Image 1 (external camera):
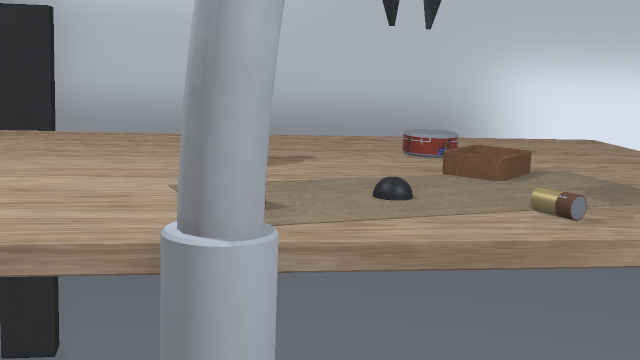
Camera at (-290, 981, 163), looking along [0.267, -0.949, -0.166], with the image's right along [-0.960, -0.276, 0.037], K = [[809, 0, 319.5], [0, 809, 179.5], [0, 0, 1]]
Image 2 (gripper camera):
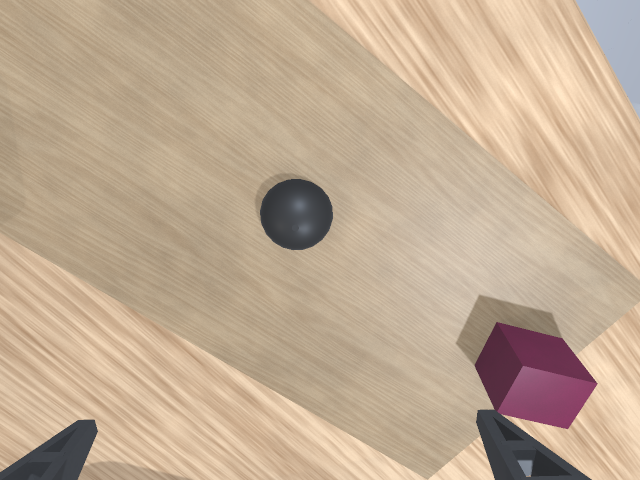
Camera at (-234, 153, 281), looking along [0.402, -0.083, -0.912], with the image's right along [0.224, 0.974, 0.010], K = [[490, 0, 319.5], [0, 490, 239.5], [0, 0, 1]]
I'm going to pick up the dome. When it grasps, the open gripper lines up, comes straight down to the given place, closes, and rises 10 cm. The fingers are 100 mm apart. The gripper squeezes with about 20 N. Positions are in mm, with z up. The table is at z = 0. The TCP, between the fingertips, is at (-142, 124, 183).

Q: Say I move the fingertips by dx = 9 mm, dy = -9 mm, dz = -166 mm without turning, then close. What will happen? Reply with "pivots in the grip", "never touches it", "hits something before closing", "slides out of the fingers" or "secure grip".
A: slides out of the fingers

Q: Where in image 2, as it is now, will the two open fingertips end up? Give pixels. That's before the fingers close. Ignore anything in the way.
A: (204, 222) and (376, 218)

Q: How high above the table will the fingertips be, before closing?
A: 17 mm

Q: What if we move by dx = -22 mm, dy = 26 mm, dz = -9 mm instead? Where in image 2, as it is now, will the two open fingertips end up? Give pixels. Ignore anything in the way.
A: (168, 317) and (557, 307)

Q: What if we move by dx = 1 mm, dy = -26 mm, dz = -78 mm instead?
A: (114, 295) and (356, 289)
